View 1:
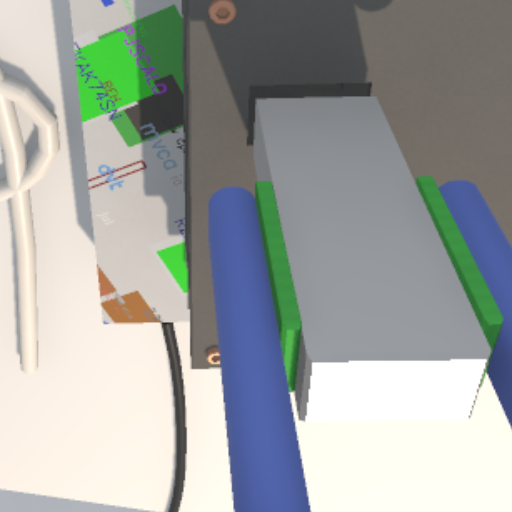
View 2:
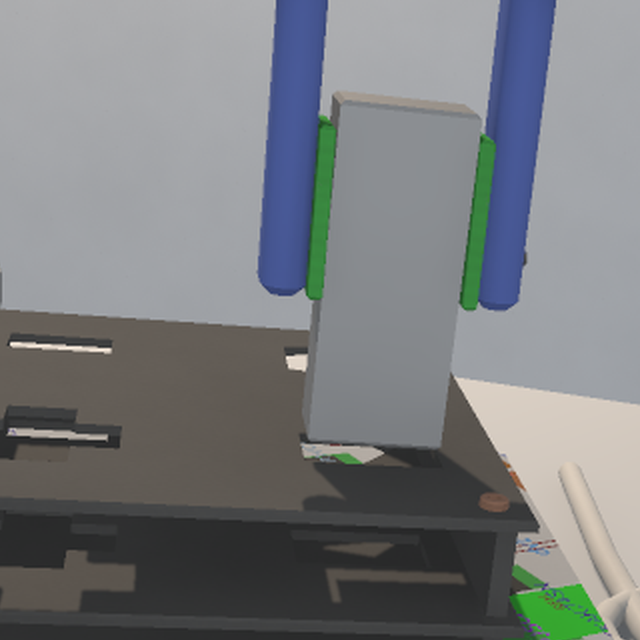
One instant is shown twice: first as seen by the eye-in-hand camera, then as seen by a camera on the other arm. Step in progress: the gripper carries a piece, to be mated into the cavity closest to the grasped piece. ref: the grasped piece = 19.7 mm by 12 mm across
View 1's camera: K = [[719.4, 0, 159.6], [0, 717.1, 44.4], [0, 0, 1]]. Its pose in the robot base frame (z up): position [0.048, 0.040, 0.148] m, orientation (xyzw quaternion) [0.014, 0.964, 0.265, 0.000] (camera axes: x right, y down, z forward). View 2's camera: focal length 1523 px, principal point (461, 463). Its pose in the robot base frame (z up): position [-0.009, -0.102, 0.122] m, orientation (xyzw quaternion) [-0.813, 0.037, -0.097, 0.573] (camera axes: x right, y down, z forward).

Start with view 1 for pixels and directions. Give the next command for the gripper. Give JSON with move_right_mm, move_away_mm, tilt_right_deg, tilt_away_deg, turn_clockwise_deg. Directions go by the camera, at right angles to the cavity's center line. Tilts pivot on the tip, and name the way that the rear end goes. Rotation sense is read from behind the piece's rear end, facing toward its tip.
{"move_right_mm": -0.3, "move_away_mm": -0.1, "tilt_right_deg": 0, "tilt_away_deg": 0, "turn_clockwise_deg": 0}
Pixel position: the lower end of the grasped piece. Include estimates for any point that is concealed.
(312, 124)
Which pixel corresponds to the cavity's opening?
(307, 115)
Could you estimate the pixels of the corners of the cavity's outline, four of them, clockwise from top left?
(249, 85), (372, 82), (363, 142), (246, 145)
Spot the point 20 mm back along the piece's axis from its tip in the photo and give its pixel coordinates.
(337, 206)
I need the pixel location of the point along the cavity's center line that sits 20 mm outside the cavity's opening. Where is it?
(332, 194)
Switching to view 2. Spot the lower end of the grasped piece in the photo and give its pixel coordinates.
(369, 433)
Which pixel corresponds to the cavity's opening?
(369, 450)
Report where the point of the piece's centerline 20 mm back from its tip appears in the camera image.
(384, 305)
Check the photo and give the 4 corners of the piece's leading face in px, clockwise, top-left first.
(306, 418), (424, 426), (435, 449), (311, 441)
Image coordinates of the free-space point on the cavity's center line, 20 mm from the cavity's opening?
(382, 322)
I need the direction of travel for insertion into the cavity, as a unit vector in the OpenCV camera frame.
[-0.12, 0.94, 0.32]
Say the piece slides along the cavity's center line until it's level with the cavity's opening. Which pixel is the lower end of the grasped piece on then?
(368, 450)
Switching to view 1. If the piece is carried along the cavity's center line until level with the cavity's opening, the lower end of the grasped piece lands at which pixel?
(309, 115)
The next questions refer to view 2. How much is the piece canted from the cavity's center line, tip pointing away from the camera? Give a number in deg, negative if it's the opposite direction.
0
